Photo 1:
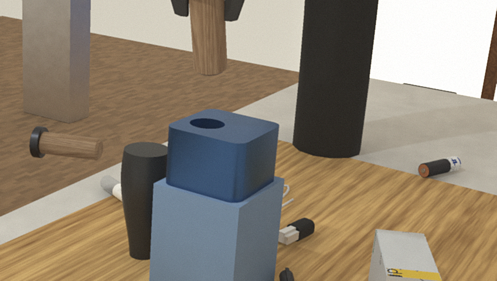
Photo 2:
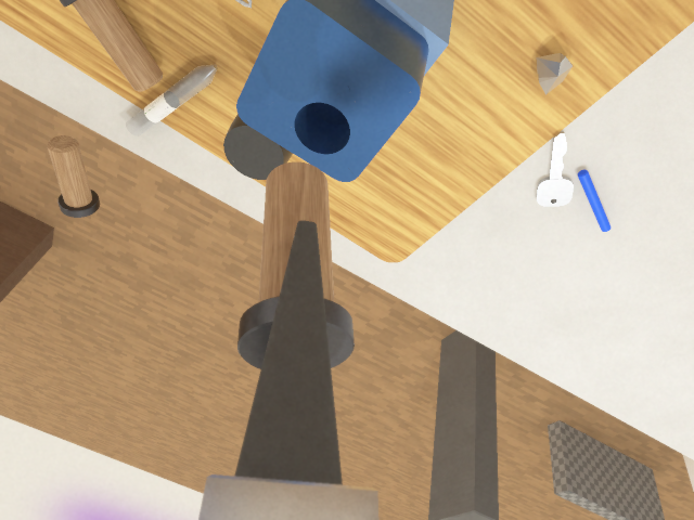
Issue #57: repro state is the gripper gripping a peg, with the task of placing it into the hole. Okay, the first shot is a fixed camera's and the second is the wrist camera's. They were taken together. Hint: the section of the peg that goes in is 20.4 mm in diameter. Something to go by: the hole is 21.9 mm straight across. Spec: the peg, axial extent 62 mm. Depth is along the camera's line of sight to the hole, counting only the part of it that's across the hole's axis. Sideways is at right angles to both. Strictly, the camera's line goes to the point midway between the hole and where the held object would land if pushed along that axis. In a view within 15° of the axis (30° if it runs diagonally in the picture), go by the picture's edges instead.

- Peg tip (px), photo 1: [210, 69]
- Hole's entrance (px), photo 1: [207, 123]
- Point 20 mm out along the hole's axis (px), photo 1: [209, 92]
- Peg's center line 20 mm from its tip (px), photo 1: [209, 39]
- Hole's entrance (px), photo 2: [322, 129]
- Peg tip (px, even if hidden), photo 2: [297, 181]
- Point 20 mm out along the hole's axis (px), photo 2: [308, 158]
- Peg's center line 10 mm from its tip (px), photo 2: [297, 203]
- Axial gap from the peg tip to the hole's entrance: 34.1 mm
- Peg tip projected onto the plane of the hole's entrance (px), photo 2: [321, 129]
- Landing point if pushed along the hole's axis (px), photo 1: [207, 123]
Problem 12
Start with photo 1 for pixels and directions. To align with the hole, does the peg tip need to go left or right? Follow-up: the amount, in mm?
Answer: 0.1 mm right
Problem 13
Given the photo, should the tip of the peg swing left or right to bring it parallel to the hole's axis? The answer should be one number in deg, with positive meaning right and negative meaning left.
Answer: -6
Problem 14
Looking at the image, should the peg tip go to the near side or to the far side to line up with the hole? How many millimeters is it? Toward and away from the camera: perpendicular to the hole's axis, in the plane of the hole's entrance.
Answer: 0.4 mm to the near side
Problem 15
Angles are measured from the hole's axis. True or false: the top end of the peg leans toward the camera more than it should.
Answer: True
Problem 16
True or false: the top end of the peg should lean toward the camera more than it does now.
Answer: False
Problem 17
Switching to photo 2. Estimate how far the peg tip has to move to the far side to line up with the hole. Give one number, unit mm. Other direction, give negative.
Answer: -0.3
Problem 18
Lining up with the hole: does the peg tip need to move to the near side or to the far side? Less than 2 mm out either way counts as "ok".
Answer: ok
